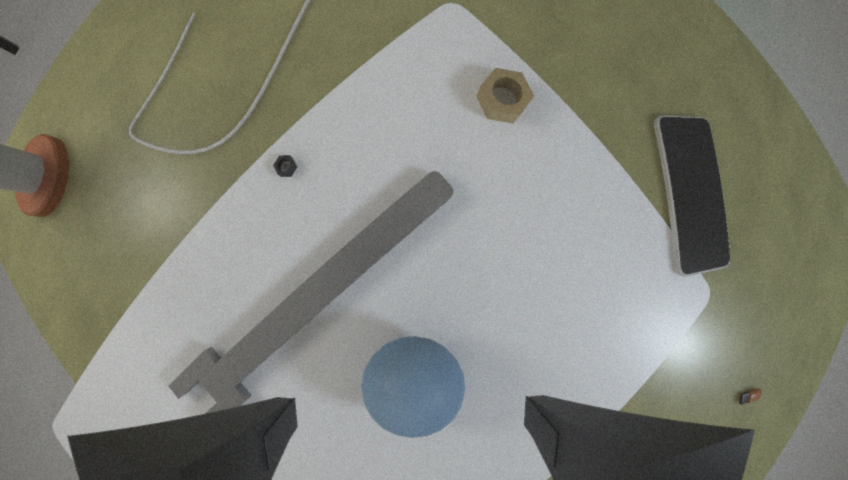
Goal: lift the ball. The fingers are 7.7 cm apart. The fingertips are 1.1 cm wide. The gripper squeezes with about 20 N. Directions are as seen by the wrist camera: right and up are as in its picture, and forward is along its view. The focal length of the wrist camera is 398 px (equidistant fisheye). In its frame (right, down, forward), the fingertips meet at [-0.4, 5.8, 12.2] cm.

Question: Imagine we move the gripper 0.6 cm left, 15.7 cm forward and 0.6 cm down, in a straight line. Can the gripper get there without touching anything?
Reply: Yes

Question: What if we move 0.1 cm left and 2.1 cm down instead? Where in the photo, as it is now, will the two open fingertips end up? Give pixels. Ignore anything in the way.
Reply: [299, 464] and [516, 462]

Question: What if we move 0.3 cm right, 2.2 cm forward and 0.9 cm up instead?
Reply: [318, 368] and [518, 366]

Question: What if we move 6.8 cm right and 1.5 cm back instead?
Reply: [510, 437] and [709, 401]

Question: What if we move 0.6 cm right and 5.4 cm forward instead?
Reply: [343, 365] and [509, 363]

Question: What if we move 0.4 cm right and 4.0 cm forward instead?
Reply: [332, 375] and [510, 373]

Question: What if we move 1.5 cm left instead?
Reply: [256, 408] and [480, 413]

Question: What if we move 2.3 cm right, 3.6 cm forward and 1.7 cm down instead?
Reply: [376, 417] and [551, 409]

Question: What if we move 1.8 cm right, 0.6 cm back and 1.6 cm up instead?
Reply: [342, 376] and [583, 367]
